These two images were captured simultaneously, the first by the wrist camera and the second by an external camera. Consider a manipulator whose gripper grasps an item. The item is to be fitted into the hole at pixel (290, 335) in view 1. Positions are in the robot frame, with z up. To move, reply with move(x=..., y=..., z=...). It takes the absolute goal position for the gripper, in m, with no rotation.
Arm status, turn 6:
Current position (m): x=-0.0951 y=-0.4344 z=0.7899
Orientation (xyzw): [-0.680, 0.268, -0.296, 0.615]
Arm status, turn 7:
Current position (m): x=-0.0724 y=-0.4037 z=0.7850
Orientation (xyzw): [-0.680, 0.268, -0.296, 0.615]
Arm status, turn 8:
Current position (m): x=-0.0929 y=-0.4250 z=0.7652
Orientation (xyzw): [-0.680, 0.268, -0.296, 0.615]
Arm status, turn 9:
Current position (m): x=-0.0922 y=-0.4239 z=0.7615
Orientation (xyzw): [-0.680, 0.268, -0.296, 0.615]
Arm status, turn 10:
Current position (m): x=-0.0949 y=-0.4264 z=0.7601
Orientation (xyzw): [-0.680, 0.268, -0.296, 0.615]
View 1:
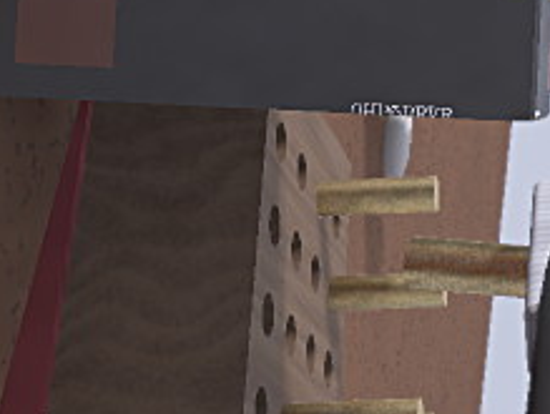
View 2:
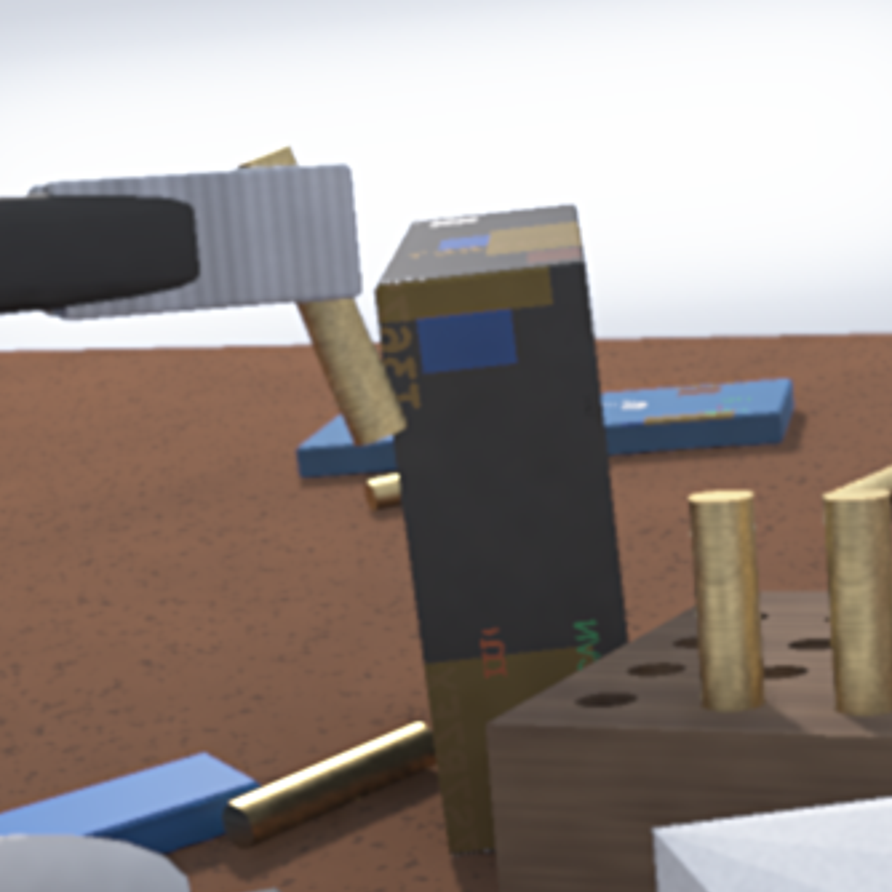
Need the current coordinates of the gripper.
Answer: x=-0.0949 y=-0.4264 z=0.7601
